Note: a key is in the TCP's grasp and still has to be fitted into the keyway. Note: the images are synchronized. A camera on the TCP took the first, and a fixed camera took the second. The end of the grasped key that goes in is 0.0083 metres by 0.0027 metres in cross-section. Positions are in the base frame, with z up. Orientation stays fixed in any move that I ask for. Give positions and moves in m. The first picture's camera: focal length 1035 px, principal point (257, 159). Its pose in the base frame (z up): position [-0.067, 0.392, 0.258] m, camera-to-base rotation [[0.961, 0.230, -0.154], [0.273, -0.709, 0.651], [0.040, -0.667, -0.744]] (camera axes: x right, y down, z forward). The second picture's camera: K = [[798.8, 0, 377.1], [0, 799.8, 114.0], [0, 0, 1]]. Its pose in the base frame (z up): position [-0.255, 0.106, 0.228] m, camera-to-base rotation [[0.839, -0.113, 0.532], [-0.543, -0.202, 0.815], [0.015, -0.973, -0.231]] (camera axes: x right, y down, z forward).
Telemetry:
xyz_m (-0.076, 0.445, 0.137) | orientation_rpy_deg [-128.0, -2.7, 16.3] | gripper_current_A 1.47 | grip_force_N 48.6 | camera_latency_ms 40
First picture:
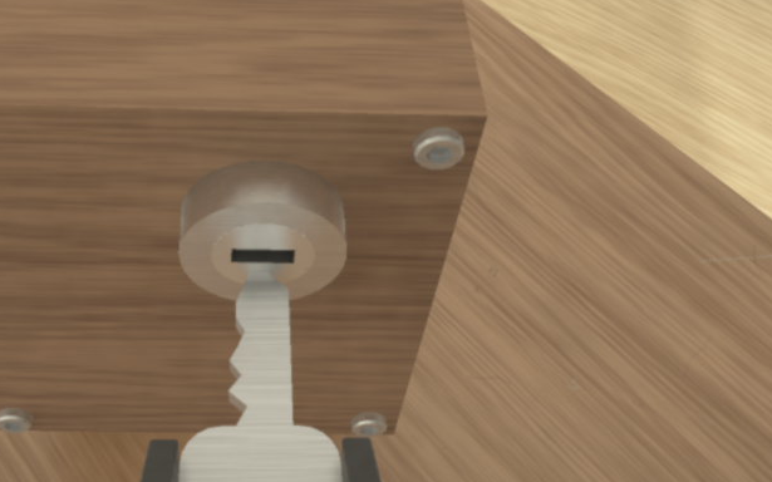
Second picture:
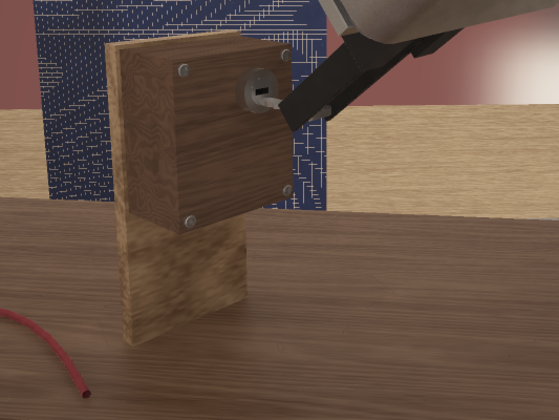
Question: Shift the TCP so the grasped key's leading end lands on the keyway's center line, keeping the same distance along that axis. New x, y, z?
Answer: (-0.076, 0.445, 0.142)
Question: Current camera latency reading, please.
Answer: 40 ms
